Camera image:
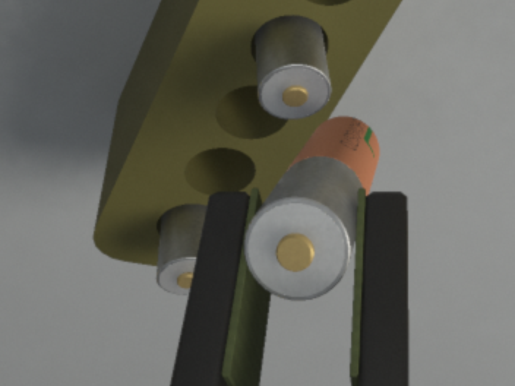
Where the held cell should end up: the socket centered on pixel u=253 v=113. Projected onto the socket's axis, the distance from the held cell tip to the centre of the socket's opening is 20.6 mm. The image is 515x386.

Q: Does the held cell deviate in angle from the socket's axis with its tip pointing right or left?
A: Right
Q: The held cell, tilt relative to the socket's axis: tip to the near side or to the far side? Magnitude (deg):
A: Far side, 32°
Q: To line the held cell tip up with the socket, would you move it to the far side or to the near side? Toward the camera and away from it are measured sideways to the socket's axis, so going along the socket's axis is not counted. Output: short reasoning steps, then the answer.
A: Tip at [344, 150], socket at [253, 113]
Gap along the axis ≈ 20.6 mm
Pushed straight in, it lands at [333, 83]
Its miss has a component of 20.1 px to the near side
Scale that way ≈ 3.33 px/mm
Offset = 20.1 / 3.33 = 6.0 mm
Answer: Far side
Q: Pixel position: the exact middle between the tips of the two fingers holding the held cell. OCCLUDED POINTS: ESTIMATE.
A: [314, 222]
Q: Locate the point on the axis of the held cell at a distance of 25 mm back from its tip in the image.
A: [325, 190]
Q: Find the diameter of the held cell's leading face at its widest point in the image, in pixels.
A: 71 px
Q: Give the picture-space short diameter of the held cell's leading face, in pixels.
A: 68 px
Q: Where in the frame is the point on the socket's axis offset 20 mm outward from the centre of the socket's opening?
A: [255, 180]
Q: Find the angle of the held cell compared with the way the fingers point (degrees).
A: 41°
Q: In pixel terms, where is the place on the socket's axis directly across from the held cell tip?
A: [255, 182]
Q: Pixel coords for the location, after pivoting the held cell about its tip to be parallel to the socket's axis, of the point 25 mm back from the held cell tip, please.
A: [361, 254]
